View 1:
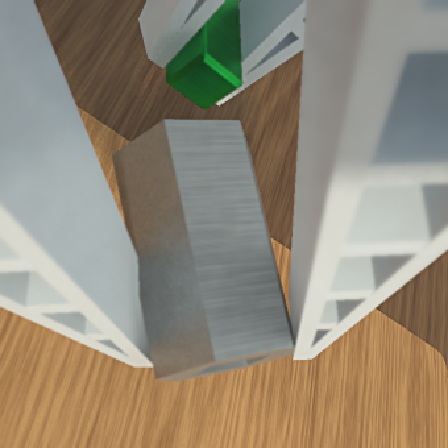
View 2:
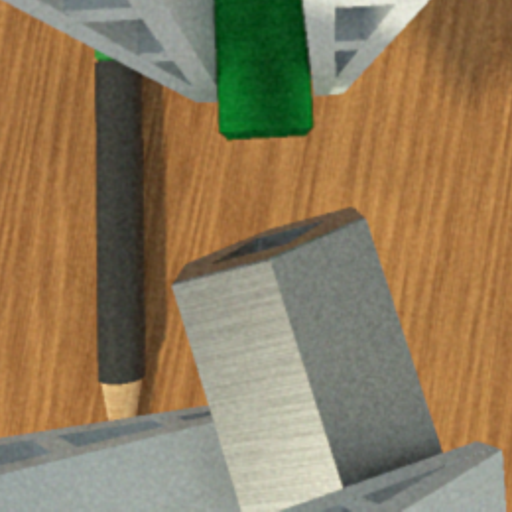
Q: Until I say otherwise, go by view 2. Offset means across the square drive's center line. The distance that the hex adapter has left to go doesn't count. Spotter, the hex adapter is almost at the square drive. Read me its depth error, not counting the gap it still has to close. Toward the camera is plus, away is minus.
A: -6 mm
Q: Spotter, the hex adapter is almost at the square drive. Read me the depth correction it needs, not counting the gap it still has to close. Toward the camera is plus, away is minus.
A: +6 mm
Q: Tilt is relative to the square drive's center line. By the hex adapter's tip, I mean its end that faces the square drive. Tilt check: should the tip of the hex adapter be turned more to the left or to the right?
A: right
